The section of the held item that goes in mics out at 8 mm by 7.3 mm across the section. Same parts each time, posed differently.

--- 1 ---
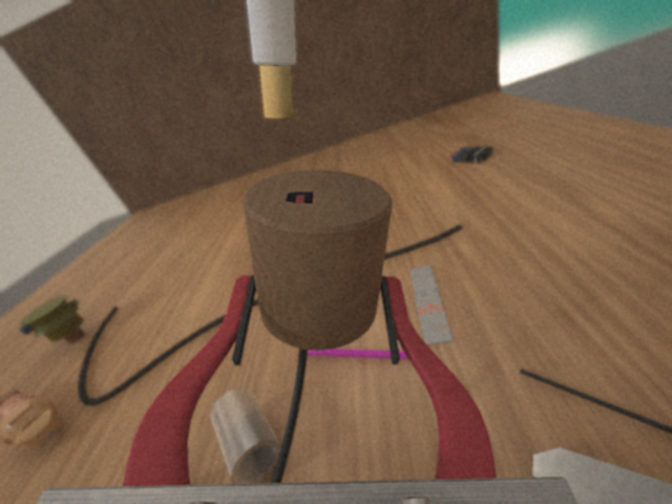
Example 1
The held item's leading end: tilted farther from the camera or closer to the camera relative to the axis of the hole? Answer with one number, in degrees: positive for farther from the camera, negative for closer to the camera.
0
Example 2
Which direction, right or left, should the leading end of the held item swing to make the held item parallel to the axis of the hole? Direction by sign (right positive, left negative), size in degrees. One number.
0
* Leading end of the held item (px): [279, 116]
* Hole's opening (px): [299, 197]
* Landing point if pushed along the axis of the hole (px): [284, 187]
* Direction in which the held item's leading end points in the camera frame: [-0.03, 0.83, 0.56]

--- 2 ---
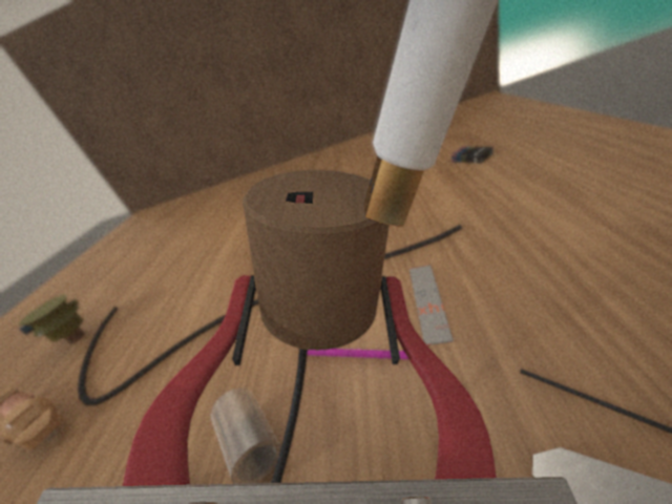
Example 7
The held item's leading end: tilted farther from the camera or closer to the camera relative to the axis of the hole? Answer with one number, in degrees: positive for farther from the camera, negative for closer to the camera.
1
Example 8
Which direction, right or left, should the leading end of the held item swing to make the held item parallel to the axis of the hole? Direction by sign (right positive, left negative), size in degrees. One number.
10
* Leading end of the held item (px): [382, 214]
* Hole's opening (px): [299, 197]
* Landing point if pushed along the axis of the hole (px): [377, 250]
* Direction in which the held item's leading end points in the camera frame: [-0.19, 0.81, 0.56]

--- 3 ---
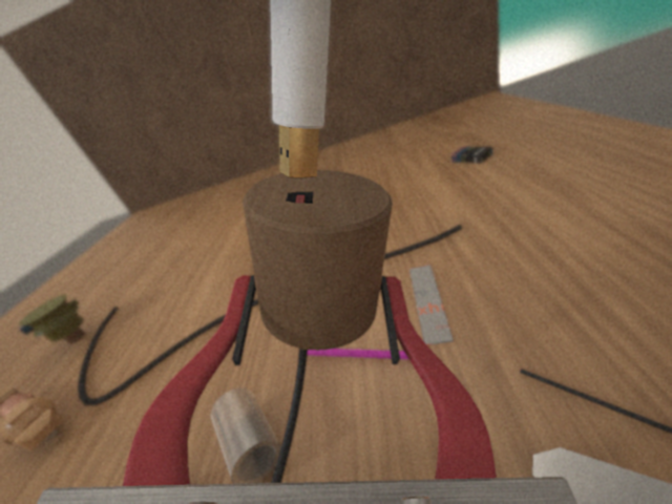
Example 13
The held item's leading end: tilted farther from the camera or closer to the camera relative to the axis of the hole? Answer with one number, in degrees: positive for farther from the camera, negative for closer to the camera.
-6
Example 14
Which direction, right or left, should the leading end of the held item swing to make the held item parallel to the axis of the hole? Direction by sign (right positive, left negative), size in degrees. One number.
4
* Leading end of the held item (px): [297, 174]
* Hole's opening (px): [299, 197]
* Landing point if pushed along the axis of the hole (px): [298, 202]
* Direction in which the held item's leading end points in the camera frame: [-0.08, 0.88, 0.46]

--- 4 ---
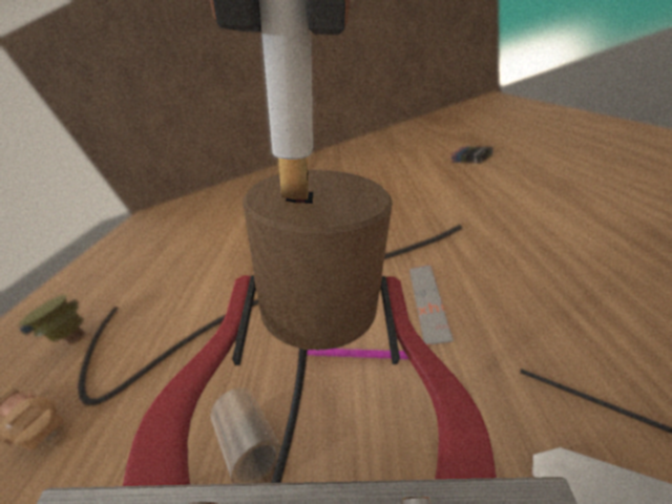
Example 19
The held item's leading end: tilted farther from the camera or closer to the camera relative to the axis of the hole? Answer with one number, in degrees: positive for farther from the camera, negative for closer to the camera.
0
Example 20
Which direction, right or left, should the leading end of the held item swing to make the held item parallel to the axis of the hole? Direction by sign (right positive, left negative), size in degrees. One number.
0
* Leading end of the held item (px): [295, 193]
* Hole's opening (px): [299, 197]
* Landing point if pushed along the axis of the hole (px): [295, 196]
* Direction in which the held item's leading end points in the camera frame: [-0.03, 0.83, 0.56]

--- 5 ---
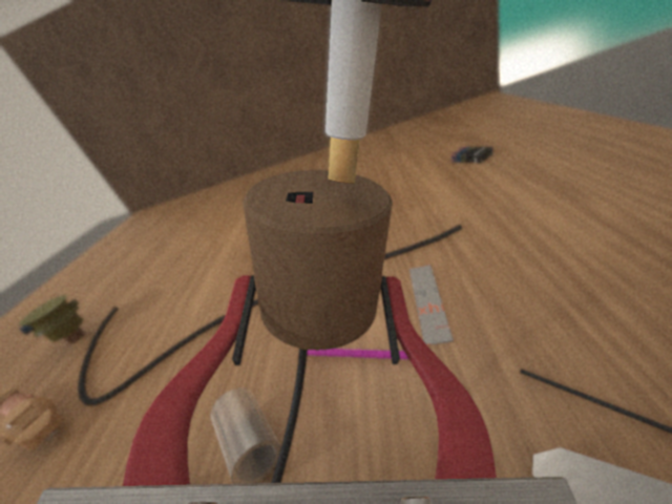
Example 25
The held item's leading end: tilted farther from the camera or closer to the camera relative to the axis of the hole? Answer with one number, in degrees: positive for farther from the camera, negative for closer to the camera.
1
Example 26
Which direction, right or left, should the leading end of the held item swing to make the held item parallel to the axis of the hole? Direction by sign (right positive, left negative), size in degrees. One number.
2
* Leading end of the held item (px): [342, 177]
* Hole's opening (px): [299, 197]
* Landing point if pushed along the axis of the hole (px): [341, 197]
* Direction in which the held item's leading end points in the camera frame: [-0.07, 0.82, 0.57]
